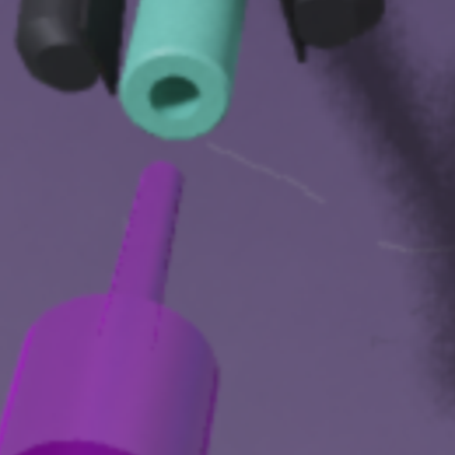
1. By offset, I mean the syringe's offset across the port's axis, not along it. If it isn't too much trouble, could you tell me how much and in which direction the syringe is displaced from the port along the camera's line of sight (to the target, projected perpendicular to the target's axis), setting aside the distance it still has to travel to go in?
1.2 mm toward the camera
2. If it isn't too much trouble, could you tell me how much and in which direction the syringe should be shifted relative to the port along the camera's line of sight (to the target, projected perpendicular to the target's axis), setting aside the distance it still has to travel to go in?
1.2 mm away from the camera
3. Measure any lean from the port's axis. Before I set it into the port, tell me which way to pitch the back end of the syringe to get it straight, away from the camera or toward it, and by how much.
Away from the camera by 3°
